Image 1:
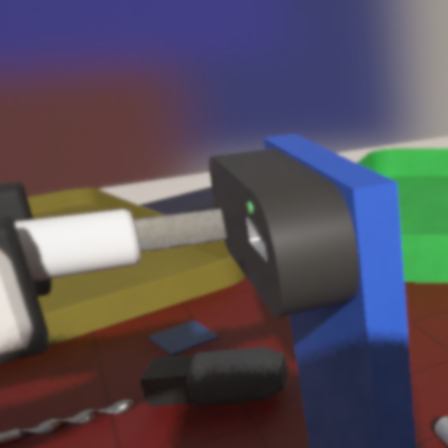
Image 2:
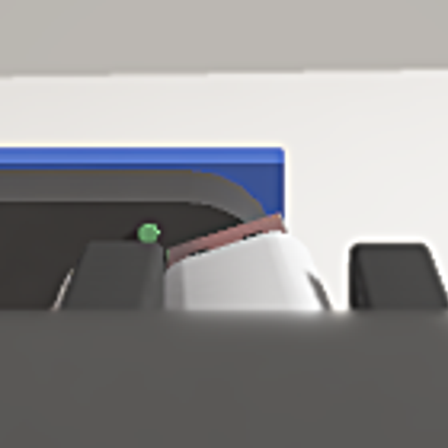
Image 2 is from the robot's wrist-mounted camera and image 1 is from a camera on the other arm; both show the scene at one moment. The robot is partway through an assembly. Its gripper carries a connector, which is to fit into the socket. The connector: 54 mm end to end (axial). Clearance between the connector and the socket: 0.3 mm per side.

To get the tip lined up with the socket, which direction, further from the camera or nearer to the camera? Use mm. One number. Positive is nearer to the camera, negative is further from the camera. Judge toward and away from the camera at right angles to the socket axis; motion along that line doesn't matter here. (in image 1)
-9.9
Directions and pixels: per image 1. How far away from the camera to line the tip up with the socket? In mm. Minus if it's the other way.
9.9
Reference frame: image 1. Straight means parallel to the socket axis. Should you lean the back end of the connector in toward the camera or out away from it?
away
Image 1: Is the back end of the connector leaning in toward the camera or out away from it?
toward
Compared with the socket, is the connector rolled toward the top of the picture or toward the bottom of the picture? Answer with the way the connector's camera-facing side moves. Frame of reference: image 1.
up
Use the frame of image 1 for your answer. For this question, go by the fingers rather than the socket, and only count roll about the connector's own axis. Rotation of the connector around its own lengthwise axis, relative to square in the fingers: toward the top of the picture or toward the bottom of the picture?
up
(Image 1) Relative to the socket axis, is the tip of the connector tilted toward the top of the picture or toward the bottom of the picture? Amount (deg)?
down, 2°
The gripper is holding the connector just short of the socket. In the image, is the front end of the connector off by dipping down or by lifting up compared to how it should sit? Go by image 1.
down
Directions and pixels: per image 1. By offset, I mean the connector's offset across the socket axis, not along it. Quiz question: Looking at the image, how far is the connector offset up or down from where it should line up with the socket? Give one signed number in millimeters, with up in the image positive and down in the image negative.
+3.0 mm
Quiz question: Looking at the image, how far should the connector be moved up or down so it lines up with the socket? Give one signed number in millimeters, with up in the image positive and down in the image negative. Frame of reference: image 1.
-3.0 mm
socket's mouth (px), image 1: [256, 237]
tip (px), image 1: [216, 226]
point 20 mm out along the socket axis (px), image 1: [130, 260]
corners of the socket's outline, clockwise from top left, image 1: [245, 215], [262, 233], [267, 262], [250, 242]
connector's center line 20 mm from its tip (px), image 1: [68, 246]
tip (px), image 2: [229, 251]
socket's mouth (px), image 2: [149, 281]
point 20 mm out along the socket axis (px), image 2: [133, 351]
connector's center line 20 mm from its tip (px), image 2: [242, 309]
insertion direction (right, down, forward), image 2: [0.00, -0.28, 0.96]
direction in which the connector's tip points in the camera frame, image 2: [-0.07, -0.23, 0.97]
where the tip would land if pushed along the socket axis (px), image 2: [231, 230]
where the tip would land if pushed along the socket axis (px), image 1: [263, 218]
